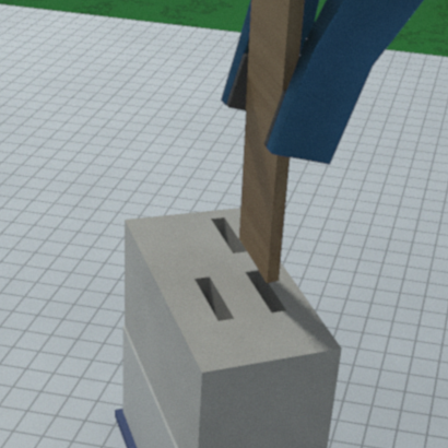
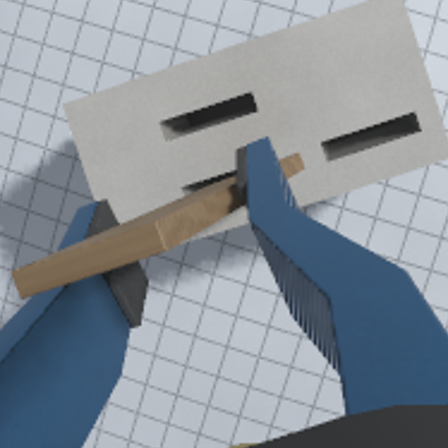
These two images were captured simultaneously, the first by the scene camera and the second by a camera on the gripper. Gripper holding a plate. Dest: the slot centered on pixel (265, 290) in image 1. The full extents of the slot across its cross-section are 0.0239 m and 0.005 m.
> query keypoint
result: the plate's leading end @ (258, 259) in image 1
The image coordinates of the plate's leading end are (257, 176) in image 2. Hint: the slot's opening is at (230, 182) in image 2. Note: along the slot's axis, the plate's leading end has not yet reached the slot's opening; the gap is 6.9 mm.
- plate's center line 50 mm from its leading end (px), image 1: (268, 123)
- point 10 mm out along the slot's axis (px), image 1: (267, 263)
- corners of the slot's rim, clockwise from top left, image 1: (244, 272), (259, 270), (286, 310), (271, 313)
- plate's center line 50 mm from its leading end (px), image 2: (191, 210)
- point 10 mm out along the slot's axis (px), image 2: (225, 188)
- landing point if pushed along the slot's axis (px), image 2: (259, 172)
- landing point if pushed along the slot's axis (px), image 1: (256, 278)
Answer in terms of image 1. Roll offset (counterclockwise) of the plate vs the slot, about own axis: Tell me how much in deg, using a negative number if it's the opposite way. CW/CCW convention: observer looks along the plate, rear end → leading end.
+3
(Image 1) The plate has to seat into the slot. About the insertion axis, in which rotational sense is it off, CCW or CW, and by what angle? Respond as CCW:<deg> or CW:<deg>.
CCW:3
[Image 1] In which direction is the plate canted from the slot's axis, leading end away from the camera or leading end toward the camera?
away
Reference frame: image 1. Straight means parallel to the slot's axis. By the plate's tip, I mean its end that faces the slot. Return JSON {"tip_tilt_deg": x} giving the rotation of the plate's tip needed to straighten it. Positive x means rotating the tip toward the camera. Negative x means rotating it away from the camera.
{"tip_tilt_deg": 9}
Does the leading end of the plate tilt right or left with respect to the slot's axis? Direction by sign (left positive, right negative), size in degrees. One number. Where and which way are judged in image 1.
-1
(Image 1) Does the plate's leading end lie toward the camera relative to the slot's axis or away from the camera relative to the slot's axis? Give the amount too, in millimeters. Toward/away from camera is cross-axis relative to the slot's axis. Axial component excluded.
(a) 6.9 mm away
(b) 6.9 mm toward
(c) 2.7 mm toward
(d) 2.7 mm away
a
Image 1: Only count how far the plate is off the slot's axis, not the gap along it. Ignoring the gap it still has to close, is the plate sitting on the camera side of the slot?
No
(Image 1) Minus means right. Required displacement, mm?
-3.0 mm
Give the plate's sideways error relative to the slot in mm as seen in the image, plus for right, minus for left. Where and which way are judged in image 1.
-3.0 mm
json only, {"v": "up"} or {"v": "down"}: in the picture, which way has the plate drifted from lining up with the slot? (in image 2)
{"v": "up"}
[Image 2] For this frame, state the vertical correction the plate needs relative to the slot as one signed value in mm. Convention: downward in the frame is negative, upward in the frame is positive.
-2.4 mm
